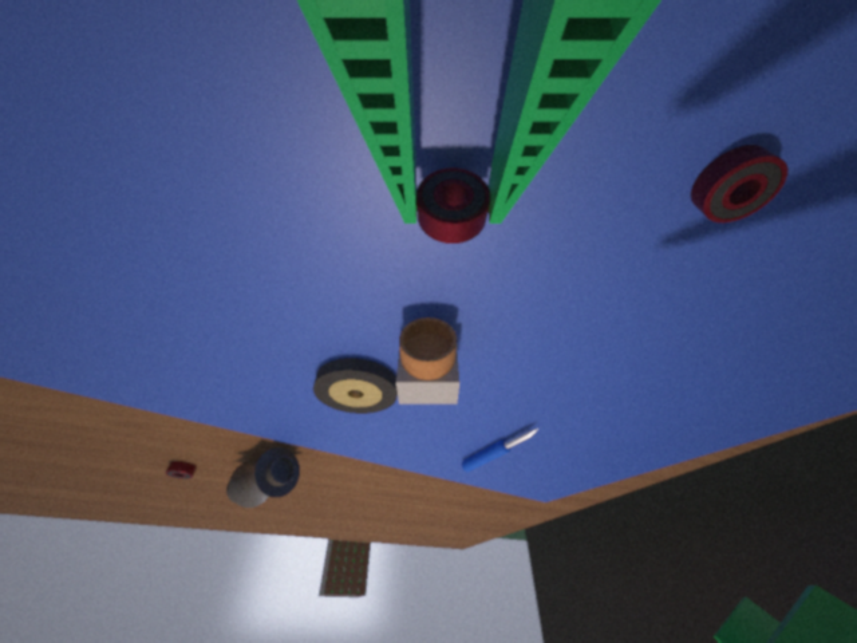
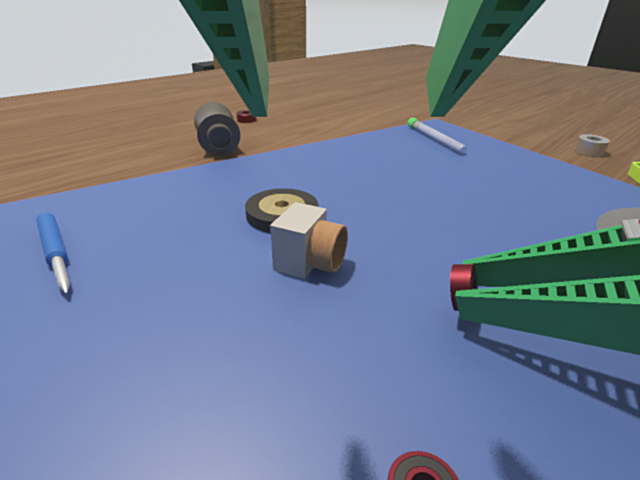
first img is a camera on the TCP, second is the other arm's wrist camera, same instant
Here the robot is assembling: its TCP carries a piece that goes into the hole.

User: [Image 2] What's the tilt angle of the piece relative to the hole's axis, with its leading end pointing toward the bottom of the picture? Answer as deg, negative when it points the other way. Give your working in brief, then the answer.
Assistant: Leading end at [454, 287]
10 mm back along its center line: [475, 287]
If it were straight, that would be at [475, 292]
The difference has a component of 5.0 px toward the top of the picture
At about 2.0 px/mm, that's 5.0 / 2.0 = 2.5 mm
Its tail end leans asin(2.5 / 10) = 14° that way, so its leading end points toward the bottom of the picture
Answer: 14

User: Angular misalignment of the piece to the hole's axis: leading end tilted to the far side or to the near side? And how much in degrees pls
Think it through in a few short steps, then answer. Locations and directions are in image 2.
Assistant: If it were straight, the piece would be seen about 90° from end-on
It's seen about 80° from end-on
Its tail end leans 90 - 80 = 10° to the near side, so its leading end points to the far side
Answer: Far side, 10°

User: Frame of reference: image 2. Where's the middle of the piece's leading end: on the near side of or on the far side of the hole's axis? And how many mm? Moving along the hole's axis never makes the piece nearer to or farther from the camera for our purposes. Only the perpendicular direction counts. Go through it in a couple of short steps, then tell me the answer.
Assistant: Image 2: leading end at [454, 287], hole at [339, 249]
Image 1: leading end at [451, 215], hole at [428, 338]
Let g be the gap along the axis, d the offset away from image 2's camera, and s the offset downward in image 2
s ≈ 4.8 mm
In image 2 it looks 61.5 mm out along the axis: 0.96 g + 0.28 d = 61.5
In image 1 it looks 8.3 mm across the axis (right is positive): -0.81 d + 0.59 s = 8.3
Solving: g = 66.0 mm, d = -6.8 mm
Answer: Near side, 6.8 mm
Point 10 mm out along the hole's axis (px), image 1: [427, 324]
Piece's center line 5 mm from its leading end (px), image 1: [452, 204]
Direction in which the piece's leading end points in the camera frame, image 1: [0.00, 0.40, 0.92]
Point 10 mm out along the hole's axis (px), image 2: [356, 253]
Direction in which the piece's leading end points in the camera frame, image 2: [-0.88, 0.05, 0.47]
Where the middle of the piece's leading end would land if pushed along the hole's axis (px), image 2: [334, 256]
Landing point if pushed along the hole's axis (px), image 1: [444, 338]

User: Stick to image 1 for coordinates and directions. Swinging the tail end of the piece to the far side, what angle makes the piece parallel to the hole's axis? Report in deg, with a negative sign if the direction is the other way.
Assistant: 18
